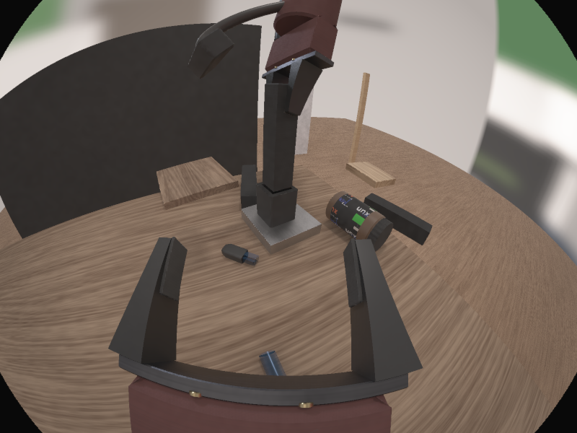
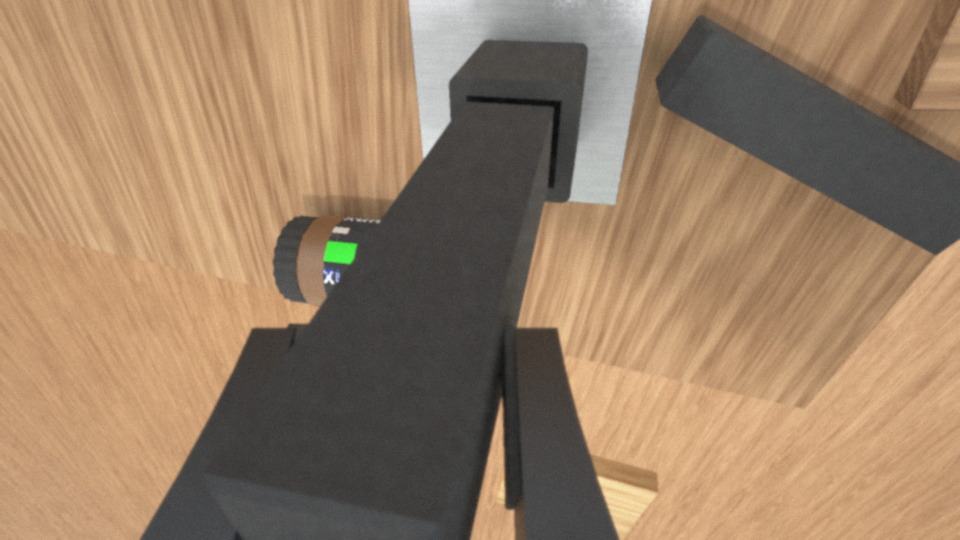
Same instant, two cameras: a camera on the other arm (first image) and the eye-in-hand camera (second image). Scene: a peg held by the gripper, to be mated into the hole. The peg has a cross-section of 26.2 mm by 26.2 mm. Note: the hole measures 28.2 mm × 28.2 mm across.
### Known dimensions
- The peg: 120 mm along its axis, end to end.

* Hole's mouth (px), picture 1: (276, 186)
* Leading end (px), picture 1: (277, 185)
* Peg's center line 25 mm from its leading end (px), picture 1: (277, 166)
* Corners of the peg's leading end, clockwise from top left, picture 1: (263, 183), (280, 179), (290, 187), (273, 191)
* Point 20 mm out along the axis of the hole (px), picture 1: (277, 171)
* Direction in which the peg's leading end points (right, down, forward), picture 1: [-0.06, 0.80, 0.59]
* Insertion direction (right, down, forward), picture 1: [-0.06, 0.80, 0.59]
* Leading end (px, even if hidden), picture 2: (507, 145)
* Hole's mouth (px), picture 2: (511, 143)
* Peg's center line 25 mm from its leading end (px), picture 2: (492, 183)
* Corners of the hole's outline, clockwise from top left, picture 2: (466, 95), (561, 100), (554, 188), (468, 181)
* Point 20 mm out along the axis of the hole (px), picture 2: (500, 172)
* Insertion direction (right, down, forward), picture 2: [0.21, -0.60, 0.77]
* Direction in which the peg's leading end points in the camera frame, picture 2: [0.21, -0.60, 0.77]
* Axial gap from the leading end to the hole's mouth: 2 mm
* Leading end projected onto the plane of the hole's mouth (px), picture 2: (508, 143)
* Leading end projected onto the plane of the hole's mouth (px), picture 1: (277, 186)
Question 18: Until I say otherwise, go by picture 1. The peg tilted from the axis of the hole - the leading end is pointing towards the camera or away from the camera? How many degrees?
0°
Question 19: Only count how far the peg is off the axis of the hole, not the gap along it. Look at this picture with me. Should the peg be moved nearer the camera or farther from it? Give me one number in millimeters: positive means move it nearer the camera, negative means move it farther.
-1 mm
